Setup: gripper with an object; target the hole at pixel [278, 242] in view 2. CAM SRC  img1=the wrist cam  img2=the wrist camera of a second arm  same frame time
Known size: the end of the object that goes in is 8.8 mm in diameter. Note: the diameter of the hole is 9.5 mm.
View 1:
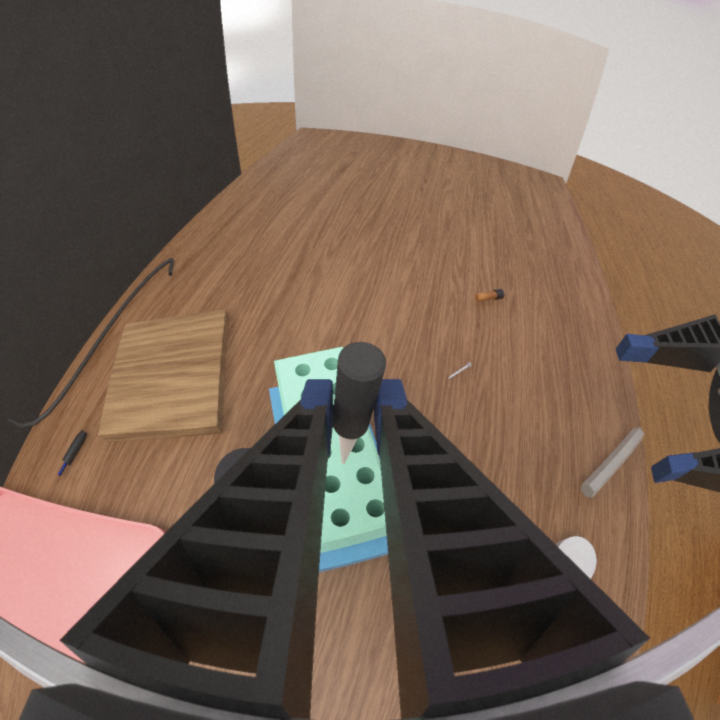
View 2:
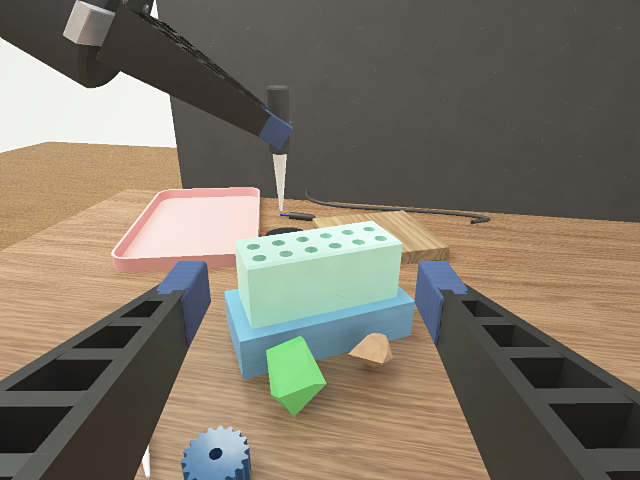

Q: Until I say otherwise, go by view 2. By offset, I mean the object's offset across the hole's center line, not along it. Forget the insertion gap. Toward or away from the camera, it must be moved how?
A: Away from the camera
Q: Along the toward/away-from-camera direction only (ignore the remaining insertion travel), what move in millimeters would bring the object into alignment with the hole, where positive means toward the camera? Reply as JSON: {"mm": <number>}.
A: {"mm": -6.3}
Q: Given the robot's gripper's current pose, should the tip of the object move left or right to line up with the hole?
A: Left
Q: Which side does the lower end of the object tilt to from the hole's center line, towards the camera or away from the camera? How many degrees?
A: Away, 3.9°
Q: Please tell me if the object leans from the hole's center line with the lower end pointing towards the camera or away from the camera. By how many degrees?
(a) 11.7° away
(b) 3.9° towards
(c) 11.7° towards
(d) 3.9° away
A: d
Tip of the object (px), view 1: (343, 462)
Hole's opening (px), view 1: (331, 484)
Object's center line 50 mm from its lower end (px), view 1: (353, 409)
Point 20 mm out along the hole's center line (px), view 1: (329, 472)
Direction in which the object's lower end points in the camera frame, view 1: [-0.10, 0.59, 0.80]
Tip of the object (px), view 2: (281, 210)
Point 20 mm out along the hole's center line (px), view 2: (277, 216)
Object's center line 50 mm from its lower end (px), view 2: (279, 135)
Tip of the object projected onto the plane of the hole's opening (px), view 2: (282, 246)
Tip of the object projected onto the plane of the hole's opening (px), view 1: (343, 479)
